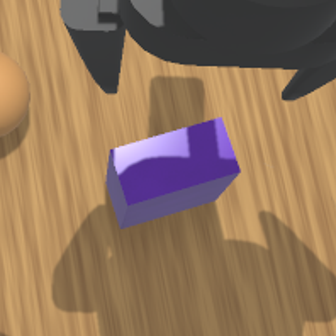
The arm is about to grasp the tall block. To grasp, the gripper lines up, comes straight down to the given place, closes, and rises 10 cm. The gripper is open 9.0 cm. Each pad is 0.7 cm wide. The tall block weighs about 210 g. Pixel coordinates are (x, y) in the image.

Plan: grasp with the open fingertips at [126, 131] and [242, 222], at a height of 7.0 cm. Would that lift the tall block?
Yes
